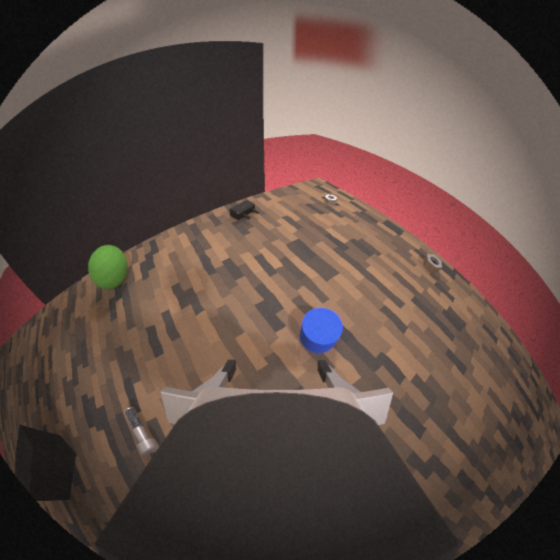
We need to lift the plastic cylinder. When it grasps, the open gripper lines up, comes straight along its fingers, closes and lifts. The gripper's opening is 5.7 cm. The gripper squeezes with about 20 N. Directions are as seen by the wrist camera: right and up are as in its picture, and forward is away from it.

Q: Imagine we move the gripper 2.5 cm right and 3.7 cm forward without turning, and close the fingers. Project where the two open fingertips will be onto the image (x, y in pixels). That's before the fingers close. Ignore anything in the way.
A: [272, 349] and [337, 347]

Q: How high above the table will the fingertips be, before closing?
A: 0.5 cm

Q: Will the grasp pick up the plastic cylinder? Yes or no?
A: No

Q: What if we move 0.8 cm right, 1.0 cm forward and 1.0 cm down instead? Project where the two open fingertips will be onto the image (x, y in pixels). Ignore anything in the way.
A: [249, 372] and [324, 371]

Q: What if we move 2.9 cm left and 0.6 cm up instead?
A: [196, 353] and [275, 357]
